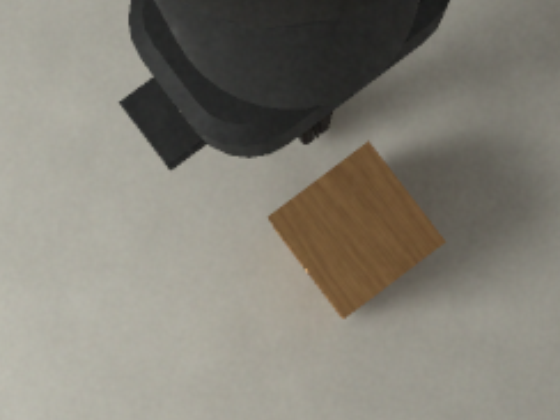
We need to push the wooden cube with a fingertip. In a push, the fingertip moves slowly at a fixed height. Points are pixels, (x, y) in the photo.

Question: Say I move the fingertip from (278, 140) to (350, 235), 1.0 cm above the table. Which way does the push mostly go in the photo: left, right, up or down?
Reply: down

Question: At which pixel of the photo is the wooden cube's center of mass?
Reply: (354, 235)

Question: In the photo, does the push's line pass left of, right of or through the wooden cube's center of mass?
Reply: Through it

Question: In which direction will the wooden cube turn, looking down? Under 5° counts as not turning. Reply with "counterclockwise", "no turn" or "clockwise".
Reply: no turn
